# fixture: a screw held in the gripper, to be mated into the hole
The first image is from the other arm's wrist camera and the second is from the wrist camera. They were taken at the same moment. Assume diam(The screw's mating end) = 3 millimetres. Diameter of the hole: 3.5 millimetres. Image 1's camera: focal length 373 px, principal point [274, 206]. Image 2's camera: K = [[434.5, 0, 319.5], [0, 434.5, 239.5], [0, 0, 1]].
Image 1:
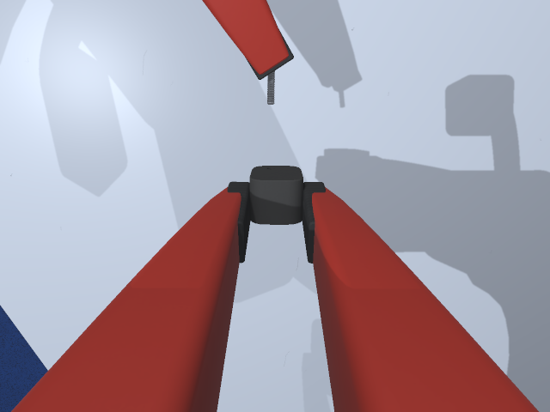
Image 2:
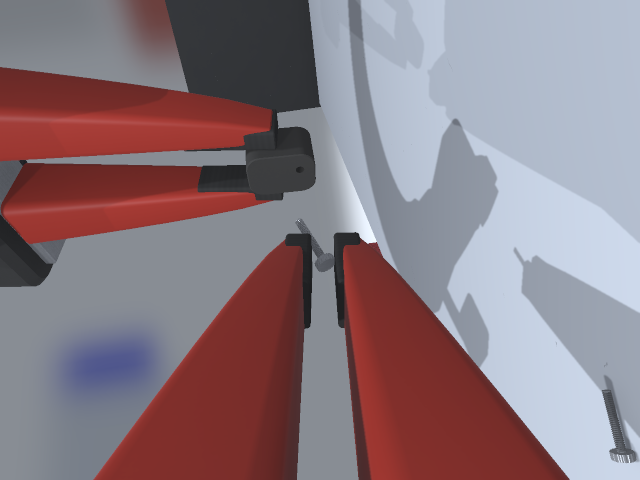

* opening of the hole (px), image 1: [270, 168]
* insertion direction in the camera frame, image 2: [-0.13, -0.79, 0.60]
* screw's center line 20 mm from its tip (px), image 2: [324, 260]
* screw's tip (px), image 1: [270, 103]

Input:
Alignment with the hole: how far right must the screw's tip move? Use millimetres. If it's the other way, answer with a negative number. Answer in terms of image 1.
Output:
0
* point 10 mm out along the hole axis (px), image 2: [302, 187]
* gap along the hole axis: 27 mm

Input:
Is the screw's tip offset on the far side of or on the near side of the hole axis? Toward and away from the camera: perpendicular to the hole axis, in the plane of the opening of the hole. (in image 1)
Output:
near side

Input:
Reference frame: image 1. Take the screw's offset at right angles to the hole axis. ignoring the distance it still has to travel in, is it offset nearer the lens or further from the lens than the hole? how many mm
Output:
nearer the lens, 3 mm
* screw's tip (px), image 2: [298, 220]
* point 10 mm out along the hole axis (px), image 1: [270, 145]
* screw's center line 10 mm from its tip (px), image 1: [271, 79]
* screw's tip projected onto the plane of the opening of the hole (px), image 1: [270, 170]
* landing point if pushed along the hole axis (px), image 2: [292, 170]
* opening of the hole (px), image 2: [300, 169]

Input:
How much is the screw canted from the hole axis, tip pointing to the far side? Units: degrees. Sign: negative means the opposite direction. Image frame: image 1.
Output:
-20.6

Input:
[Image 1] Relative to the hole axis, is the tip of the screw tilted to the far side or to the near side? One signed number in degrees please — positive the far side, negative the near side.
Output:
-20.6

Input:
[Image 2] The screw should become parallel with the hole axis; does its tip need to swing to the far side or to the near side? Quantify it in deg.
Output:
far side, 1.6°

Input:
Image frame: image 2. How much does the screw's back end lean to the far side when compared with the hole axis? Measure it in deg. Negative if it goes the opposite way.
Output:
+1.6
